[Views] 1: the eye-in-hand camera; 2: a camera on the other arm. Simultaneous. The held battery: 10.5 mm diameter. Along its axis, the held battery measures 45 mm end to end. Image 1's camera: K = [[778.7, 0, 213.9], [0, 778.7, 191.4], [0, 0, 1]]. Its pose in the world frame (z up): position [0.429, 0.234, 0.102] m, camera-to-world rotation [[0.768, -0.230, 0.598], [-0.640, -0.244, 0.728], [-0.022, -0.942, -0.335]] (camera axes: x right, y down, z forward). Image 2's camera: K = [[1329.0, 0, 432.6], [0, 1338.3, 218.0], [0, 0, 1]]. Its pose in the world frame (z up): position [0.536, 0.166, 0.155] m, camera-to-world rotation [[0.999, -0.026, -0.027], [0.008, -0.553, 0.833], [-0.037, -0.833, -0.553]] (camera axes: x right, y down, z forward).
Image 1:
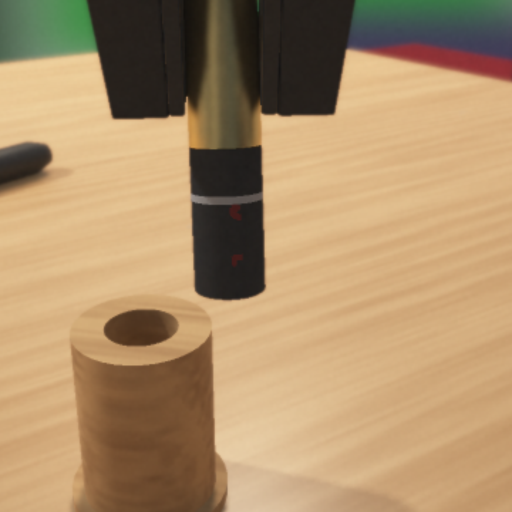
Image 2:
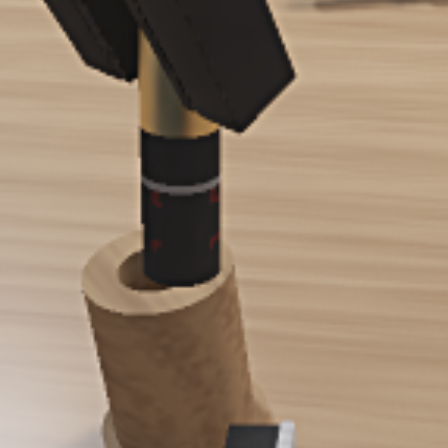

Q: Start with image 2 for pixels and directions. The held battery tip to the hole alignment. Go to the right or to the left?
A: Left
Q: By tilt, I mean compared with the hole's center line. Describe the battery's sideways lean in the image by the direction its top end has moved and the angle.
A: Right, 8°
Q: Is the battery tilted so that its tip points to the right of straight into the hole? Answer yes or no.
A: no
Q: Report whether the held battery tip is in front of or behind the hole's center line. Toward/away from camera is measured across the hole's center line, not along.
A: In front
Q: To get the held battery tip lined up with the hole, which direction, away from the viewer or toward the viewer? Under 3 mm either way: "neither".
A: Away
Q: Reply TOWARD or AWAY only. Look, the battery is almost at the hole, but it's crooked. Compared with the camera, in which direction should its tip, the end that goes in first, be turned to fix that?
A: AWAY
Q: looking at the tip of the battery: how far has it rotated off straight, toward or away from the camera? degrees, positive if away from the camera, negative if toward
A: -7°
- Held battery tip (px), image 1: [230, 291]
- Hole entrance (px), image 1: [141, 326]
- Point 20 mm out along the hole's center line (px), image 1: [134, 209]
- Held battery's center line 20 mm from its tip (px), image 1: [225, 156]
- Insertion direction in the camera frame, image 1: [0.02, 0.94, 0.33]
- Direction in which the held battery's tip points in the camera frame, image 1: [0.04, 0.99, 0.16]
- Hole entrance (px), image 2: [157, 268]
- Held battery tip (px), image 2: [182, 271]
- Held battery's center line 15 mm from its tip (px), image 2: [181, 169]
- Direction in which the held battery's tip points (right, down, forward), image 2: [-0.07, 0.90, 0.42]
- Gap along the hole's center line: 8.9 mm
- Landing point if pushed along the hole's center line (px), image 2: [191, 322]
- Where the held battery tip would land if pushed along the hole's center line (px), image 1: [231, 344]
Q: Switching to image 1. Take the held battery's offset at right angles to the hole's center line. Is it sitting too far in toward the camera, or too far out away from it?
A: Too far in toward the camera
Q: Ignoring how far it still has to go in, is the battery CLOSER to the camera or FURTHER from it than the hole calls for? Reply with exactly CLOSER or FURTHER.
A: CLOSER
